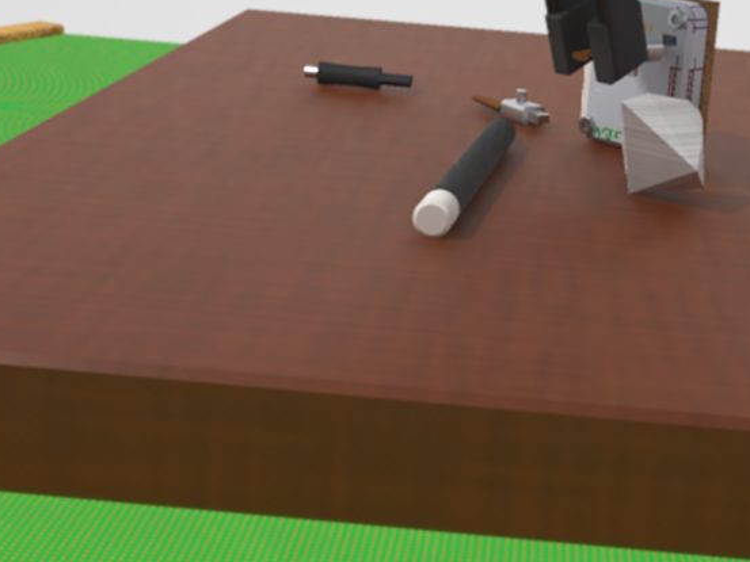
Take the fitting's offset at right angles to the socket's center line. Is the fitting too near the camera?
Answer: No
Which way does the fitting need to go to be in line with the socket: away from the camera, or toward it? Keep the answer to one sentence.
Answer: It needs to go toward the camera.
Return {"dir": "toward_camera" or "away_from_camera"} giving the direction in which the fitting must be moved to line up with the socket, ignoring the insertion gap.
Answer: {"dir": "toward_camera"}
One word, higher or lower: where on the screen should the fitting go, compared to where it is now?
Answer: higher
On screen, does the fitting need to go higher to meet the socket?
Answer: Yes
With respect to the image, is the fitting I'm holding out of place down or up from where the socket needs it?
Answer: down
